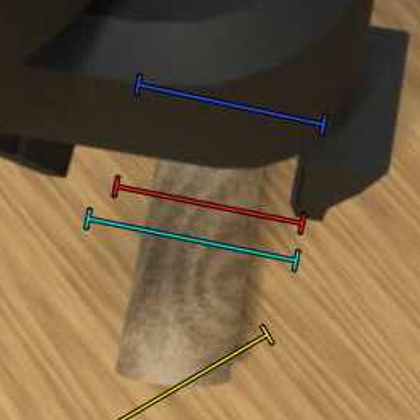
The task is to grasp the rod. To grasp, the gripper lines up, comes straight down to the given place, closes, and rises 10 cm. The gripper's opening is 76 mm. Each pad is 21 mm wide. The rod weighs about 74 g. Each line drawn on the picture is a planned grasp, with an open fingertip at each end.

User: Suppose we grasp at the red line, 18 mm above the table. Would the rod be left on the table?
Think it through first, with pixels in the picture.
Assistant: Open fingertips: [116, 186] and [302, 223]
Way in: clear.
The fingers overlap it by 23 mm from their tips.
Width at the pads: 41 mm
Once gripped, the pads press on it head-on.
Weight: about 74 g
Center of mass: [196, 246], 17 mm horizontally from the middle of where it's gripped
The pads can hold that.
Answer: No.
